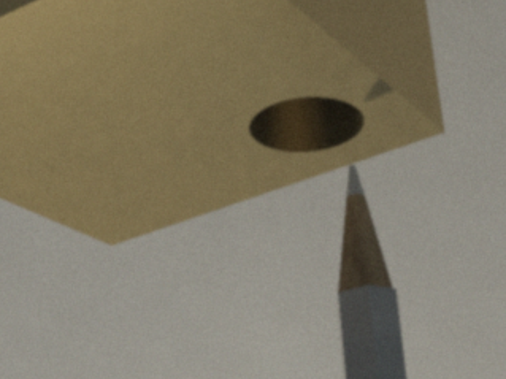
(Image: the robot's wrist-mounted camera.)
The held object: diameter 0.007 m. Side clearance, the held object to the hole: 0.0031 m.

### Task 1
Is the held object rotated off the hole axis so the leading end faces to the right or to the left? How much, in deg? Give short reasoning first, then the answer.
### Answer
Leading end at (352, 166)
20 mm back along its center line: (370, 339)
If it were straight, that would be at (370, 339)
The difference has a component of 0.0 px to the right
At about 9.7 px/mm, that's 0.0 / 9.7 = 0.0 mm
Its rear end leans asin(0.0 / 20) = 0° that way
Answer: 0°
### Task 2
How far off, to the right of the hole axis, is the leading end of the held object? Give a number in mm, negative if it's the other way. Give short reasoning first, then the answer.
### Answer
Leading end at (352, 166), hole at (306, 125)
Gap along the axis ≈ 6.6 mm
Pushed straight in, it lands at (346, 114)
Its miss has a component of 40.9 px to the right
Scale that way ≈ 8.84 px/mm
Offset = 40.9 / 8.84 = 4.6 mm
Answer: 4.6
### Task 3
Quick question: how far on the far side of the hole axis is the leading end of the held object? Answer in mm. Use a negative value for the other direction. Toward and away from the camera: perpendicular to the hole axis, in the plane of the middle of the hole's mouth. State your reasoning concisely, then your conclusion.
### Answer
Leading end at (352, 166), hole at (306, 125)
Gap along the axis ≈ 6.6 mm
Pushed straight in, it lands at (346, 114)
Its miss has a component of 8.0 px nearer to the camera
Scale that way ≈ 4.23 px/mm
Offset = 8.0 / 4.23 = 1.9 mm
Answer: -1.9
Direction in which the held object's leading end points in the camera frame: [-0.11, -0.90, 0.41]
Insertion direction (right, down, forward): [-0.11, -0.90, 0.41]
